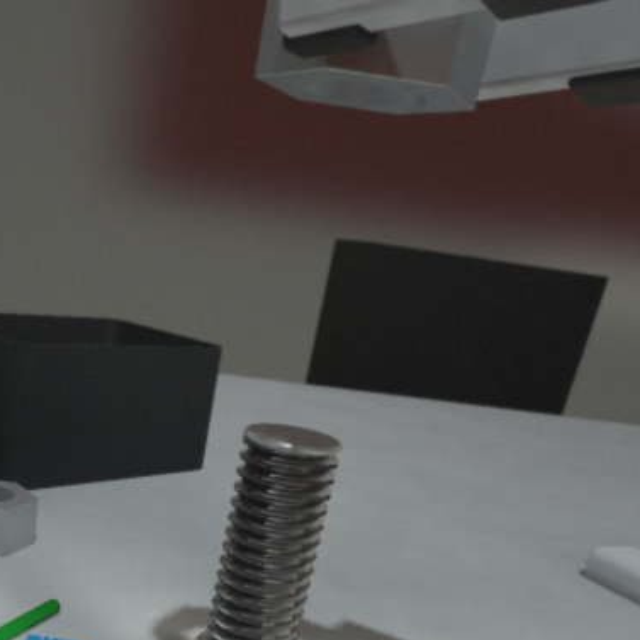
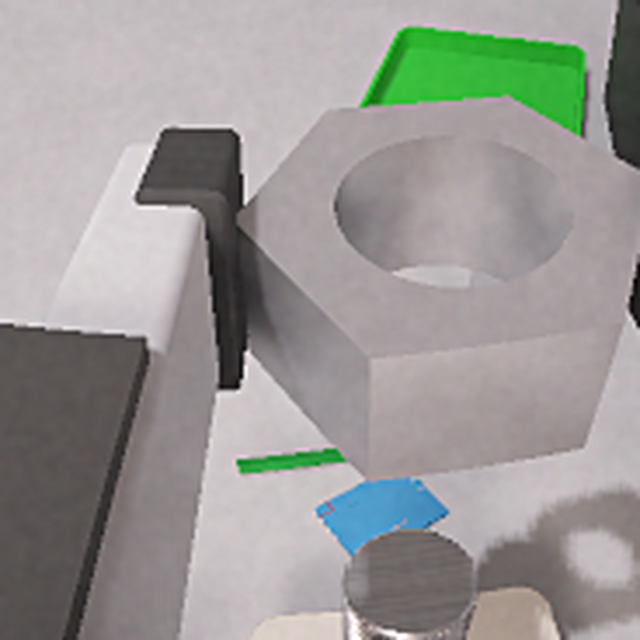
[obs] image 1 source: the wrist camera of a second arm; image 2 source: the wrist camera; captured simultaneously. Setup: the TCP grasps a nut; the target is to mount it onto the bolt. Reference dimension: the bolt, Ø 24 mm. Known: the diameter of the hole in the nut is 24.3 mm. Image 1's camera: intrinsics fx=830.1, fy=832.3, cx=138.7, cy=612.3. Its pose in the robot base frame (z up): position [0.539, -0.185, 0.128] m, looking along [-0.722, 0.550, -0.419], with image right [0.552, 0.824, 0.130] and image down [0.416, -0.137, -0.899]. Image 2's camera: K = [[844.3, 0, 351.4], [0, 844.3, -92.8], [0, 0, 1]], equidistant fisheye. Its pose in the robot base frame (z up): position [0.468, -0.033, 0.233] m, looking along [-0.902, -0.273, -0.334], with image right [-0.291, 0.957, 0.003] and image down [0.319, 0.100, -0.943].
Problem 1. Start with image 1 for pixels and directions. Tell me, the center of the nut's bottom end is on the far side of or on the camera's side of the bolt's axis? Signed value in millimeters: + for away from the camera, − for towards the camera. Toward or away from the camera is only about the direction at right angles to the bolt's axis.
0.0
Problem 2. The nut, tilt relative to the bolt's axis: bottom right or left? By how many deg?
0°
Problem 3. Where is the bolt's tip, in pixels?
x=293, y=434
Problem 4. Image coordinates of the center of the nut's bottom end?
x=364, y=94
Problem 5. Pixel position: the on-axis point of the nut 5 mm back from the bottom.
x=370, y=64
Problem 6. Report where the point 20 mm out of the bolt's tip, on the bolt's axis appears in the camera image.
x=311, y=346
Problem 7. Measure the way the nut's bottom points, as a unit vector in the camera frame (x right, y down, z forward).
[-0.13, 0.90, 0.42]
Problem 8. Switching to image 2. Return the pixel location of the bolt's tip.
x=411, y=580
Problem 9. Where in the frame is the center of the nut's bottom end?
x=441, y=335
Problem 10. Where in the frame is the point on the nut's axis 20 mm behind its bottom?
x=454, y=206
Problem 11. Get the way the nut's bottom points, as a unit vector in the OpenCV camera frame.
[0.00, 0.94, 0.34]
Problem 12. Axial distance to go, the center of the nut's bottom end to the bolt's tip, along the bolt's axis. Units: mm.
68.7 mm
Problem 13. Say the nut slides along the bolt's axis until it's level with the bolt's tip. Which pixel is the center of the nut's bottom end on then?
x=411, y=580
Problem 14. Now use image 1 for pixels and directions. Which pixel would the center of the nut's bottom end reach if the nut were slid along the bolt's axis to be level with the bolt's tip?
x=293, y=434
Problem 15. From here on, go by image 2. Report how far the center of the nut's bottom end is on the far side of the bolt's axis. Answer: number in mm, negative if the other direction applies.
0.1
